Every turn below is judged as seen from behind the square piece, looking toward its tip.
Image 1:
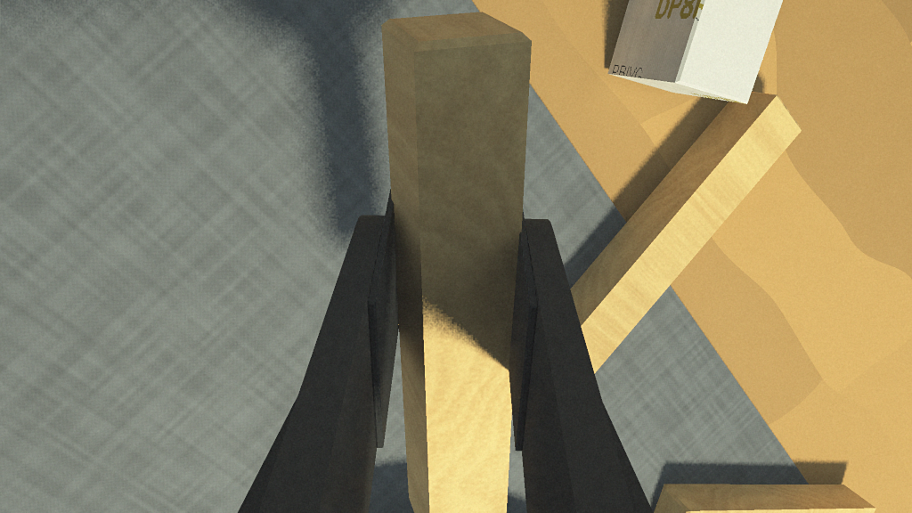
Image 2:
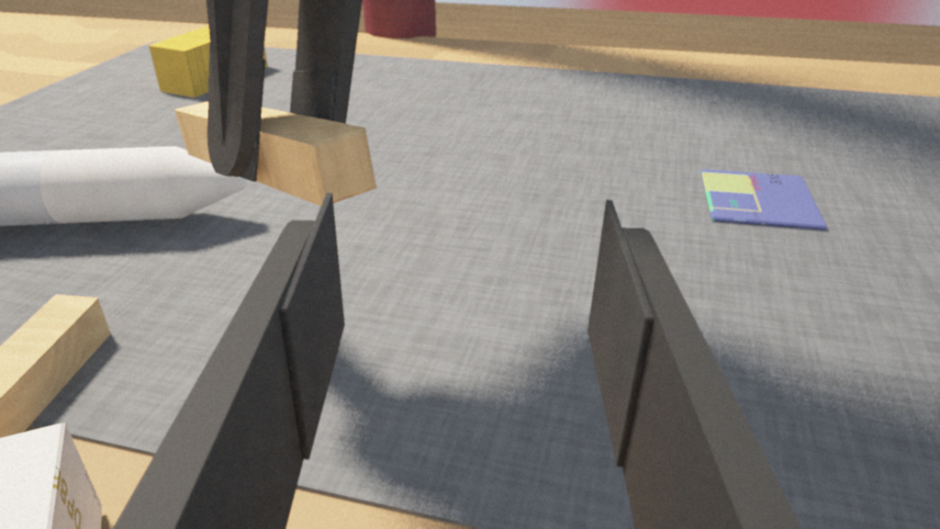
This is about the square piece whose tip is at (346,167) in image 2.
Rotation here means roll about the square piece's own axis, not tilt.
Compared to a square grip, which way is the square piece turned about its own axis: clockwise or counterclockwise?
Clockwise
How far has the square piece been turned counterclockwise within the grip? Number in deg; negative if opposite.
-20
